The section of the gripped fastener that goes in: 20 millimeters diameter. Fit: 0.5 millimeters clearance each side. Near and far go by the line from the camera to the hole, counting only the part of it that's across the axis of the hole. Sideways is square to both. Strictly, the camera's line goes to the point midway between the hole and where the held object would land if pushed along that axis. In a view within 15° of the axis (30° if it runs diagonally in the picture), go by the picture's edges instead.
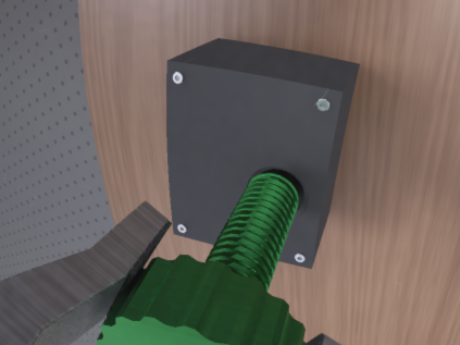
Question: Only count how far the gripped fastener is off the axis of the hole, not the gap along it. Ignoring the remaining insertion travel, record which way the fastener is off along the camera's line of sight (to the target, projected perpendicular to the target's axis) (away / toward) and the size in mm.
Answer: Toward, 5 mm
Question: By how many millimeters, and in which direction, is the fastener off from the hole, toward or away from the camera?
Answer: 5 mm toward the camera
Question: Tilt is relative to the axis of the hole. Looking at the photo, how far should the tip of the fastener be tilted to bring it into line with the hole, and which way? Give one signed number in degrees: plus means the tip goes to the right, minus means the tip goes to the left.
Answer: 2.2°
